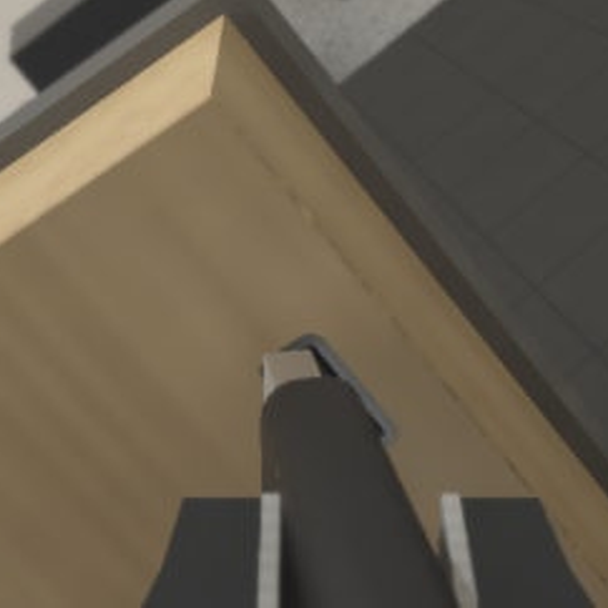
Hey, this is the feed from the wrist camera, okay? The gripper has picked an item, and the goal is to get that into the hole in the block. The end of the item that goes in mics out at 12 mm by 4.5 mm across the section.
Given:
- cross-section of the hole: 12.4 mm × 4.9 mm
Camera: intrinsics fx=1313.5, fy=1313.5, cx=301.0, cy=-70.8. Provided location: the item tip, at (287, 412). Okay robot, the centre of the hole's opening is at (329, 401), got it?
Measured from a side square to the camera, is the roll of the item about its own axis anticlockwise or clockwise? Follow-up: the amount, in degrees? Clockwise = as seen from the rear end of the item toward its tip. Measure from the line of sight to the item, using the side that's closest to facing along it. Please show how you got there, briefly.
Across its tip, its midline runs from (263, 414) to (311, 410)
Square to the camera, that would run from (264, 421) to (310, 403)
So it's rolled about 17° clockwise
Answer: 17° clockwise
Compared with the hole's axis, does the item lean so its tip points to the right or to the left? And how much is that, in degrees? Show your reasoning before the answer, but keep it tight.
Tip at (287, 412)
20 mm back along its center line: (330, 533)
If it were straight, that would be at (285, 571)
The difference has a component of 45.7 px to the right
At about 12.89 px/mm, that's 45.7 / 12.89 = 3.5 mm
Its rear end leans asin(3.5 / 20) = 10° that way, so its tip points to the left
Answer: 10° left
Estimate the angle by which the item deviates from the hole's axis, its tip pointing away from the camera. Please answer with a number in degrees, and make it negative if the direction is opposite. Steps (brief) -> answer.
Tip at (287, 412)
20 mm back along its center line: (330, 533)
If it were straight, that would be at (285, 571)
The difference has a component of 32.2 px nearer to the camera
At about 10.84 px/mm, that's 32.2 / 10.84 = 3.0 mm
Its rear end leans asin(3.0 / 20) = 9° that way, so its tip points further from the camera
Answer: 9
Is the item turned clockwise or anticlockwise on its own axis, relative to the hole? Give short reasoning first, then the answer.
Across its tip, its midline runs from (263, 414) to (311, 410)
Matched to the hole, that would run from (268, 428) to (306, 396)
So it's rolled about 36° clockwise
Answer: clockwise
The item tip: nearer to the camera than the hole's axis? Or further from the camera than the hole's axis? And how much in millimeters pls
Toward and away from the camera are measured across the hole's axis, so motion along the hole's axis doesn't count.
2.1 mm nearer
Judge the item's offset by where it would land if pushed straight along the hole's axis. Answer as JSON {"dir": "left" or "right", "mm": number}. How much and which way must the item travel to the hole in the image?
{"dir": "right", "mm": 3.9}
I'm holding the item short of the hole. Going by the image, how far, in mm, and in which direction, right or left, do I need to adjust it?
3.9 mm, right
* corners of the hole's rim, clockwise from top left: (270, 369), (311, 342), (387, 433), (346, 459)
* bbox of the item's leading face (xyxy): [262, 348, 312, 476]
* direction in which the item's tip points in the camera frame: [-0.18, -0.11, 0.98]
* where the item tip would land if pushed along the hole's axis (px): (288, 383)
